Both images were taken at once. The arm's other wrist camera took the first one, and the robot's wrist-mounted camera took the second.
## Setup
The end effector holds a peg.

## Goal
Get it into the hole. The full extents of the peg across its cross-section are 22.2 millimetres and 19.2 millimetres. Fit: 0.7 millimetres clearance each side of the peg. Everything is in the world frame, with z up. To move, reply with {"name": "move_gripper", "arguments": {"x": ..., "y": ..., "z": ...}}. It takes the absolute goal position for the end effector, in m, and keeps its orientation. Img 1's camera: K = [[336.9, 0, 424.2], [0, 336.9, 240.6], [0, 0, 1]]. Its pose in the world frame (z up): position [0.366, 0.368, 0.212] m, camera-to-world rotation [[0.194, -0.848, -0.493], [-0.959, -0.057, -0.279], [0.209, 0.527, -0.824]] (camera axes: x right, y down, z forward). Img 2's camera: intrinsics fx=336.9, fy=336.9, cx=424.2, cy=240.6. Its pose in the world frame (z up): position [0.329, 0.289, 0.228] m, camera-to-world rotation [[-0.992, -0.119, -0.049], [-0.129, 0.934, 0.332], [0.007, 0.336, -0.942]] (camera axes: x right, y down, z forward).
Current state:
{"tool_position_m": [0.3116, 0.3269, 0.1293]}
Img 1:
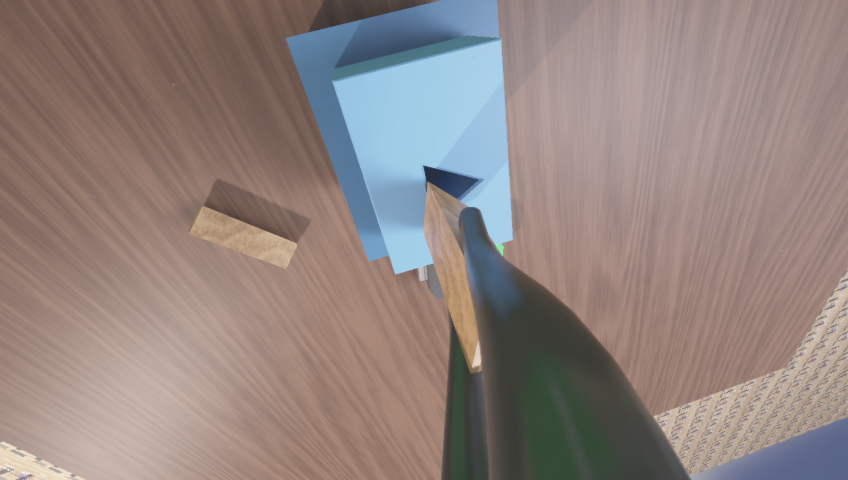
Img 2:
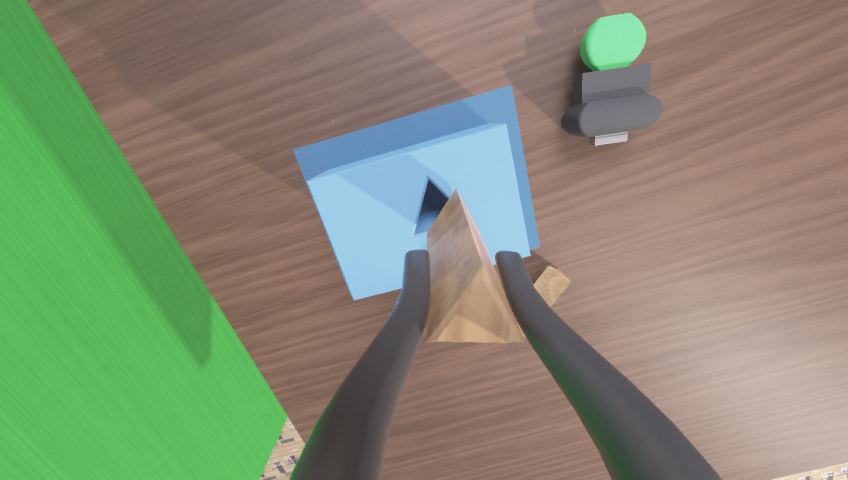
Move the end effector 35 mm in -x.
{"name": "move_gripper", "arguments": {"x": 0.2766, "y": 0.3269, "z": 0.1293}}
